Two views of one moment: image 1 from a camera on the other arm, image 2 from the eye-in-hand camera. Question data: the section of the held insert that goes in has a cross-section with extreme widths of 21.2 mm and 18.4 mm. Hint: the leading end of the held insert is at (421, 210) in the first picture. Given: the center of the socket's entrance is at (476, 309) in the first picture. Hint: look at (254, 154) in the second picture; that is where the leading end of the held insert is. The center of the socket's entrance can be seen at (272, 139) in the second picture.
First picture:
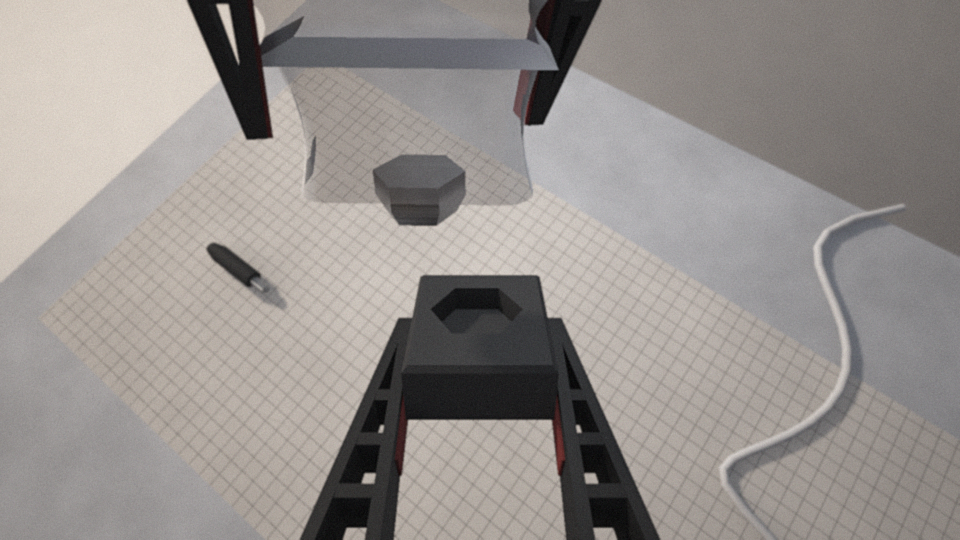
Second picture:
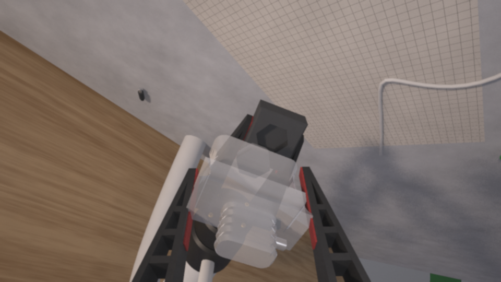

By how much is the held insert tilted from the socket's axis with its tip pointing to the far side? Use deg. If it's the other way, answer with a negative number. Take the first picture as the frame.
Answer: 4.8

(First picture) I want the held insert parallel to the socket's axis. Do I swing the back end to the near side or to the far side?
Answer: far side

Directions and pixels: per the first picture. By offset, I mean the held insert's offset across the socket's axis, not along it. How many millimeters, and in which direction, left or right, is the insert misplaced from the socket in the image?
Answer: 13.0 mm, left

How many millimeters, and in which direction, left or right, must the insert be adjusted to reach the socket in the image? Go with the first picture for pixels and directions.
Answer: 13.0 mm, right

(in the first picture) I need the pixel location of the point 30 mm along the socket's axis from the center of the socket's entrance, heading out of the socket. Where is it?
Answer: (476, 204)

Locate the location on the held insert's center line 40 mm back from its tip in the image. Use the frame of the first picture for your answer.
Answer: (409, 27)

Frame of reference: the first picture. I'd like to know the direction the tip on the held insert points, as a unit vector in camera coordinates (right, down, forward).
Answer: [0.00, 0.82, 0.57]

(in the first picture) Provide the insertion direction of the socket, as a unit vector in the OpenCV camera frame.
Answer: [0.00, 0.87, 0.50]

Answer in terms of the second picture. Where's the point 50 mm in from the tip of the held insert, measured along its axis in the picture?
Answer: (248, 217)

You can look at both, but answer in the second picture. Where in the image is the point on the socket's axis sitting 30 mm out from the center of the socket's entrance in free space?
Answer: (273, 162)

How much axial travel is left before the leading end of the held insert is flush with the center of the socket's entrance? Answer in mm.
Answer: 28.4 mm

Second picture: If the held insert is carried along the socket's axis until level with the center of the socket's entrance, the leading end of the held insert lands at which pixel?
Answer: (255, 133)

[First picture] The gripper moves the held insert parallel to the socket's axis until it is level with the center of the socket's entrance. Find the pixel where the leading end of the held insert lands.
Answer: (427, 309)

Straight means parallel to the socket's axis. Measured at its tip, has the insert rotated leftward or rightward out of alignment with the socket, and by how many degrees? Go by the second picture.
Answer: Rightward, 1.7°

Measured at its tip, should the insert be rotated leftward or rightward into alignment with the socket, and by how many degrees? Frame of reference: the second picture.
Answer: Leftward, 1.7°
